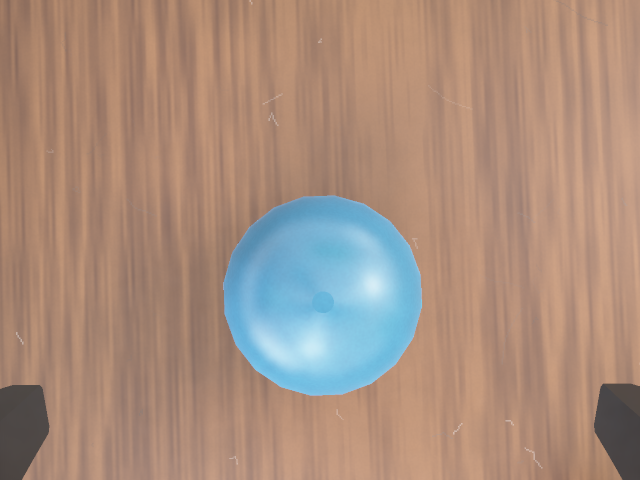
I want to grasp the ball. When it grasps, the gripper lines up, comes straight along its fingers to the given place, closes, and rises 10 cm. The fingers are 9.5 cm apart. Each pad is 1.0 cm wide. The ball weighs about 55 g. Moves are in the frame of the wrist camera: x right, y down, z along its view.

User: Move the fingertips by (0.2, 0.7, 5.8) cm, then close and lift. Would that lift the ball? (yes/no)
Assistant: no
